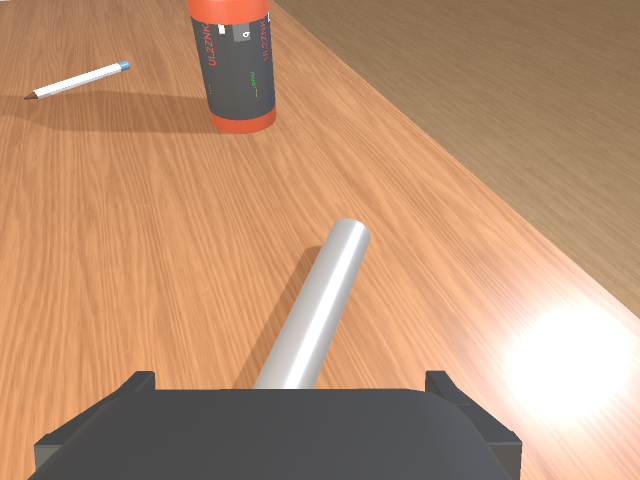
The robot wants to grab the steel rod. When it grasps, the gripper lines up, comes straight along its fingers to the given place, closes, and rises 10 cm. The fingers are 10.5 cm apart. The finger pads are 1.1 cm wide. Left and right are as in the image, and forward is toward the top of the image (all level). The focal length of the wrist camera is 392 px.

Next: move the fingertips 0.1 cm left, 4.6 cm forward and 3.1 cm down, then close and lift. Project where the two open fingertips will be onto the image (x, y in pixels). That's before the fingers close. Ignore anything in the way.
[196, 327] and [395, 327]

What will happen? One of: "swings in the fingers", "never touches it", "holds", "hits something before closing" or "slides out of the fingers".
slides out of the fingers
